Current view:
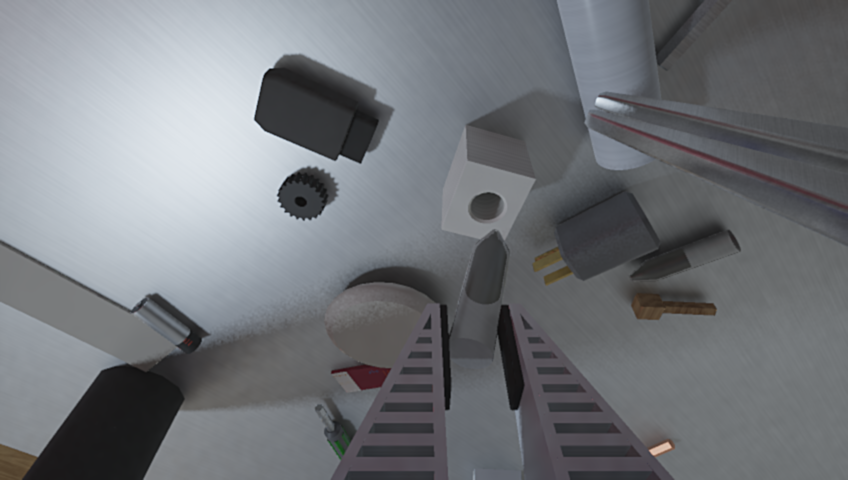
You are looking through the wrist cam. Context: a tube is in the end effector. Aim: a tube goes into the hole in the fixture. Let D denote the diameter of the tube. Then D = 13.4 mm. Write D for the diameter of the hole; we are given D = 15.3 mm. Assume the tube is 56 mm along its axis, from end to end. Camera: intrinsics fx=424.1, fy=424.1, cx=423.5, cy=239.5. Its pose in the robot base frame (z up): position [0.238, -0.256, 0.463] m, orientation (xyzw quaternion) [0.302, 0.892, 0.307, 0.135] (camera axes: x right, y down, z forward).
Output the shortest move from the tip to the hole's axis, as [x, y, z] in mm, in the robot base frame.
[7.0, 8.8, 0.0]
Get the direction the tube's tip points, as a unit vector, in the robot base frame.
[-0.16, 0.12, -0.98]
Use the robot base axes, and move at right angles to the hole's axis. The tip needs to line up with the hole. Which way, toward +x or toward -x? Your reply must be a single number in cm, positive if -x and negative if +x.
-0.70
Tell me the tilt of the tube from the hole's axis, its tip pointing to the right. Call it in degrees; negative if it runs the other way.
+11.5
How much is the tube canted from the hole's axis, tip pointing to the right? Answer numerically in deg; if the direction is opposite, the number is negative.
+11.5
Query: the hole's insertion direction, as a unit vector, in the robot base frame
[0.00, 0.00, -1.00]
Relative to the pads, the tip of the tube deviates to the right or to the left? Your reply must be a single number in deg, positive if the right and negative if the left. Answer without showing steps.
+14.9
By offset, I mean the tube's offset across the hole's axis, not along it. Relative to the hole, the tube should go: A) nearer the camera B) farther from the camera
B
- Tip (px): (495, 232)
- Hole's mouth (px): (487, 207)
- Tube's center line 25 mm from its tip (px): (485, 278)
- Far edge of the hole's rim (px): (489, 221)
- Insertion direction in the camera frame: [0.05, -0.63, 0.77]
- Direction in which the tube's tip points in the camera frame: [0.26, -0.61, 0.75]
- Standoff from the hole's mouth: 3.24 cm
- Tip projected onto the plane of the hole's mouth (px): (489, 186)
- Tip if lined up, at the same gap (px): (492, 255)
